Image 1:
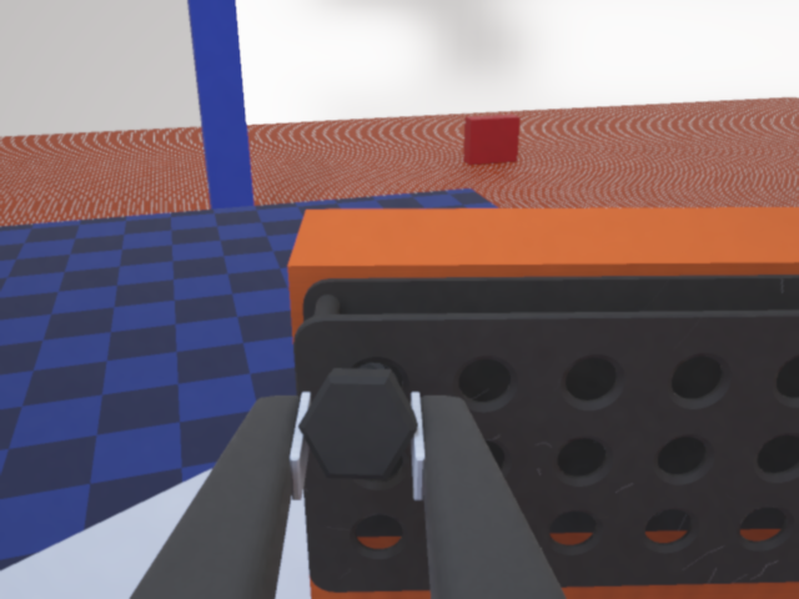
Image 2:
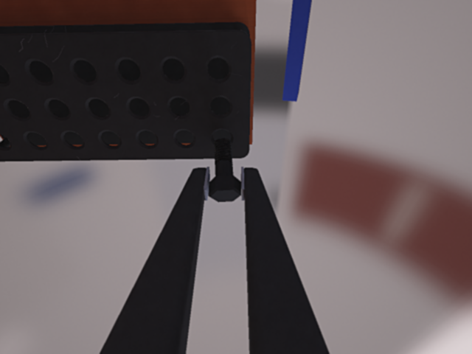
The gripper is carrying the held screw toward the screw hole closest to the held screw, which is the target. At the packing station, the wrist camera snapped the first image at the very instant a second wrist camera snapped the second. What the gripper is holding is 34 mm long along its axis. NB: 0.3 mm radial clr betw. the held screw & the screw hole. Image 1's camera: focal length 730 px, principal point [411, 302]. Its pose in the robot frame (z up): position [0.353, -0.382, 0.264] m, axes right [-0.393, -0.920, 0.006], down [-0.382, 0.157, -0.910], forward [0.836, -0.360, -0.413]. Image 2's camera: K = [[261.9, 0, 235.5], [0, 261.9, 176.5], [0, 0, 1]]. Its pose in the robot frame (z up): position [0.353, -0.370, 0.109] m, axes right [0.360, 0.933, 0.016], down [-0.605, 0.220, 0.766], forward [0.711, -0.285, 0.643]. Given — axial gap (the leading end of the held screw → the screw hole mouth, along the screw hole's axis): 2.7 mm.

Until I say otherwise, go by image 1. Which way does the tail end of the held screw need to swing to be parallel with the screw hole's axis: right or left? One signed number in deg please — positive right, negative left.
+4
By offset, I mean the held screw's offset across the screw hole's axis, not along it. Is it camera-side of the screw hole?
Yes.
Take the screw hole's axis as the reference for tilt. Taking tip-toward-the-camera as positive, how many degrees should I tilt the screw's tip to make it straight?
20 degrees
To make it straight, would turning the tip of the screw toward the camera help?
Yes
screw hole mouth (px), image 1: [376, 385]
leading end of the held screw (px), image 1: [374, 387]
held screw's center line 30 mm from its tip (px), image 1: [359, 423]
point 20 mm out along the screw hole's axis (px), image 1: [375, 445]
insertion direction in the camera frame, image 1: [-0.04, -0.41, 0.91]
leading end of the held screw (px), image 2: [222, 142]
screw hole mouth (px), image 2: [222, 138]
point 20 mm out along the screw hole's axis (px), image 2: [220, 158]
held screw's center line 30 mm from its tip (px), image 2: [225, 189]
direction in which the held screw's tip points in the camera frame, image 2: [-0.07, -0.87, 0.49]
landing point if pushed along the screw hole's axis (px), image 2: [222, 140]
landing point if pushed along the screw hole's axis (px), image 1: [374, 380]
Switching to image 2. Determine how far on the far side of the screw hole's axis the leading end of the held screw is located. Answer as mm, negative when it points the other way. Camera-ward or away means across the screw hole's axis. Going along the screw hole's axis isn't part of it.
+1.2
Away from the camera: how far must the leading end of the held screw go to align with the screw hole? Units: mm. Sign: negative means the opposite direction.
-1.2
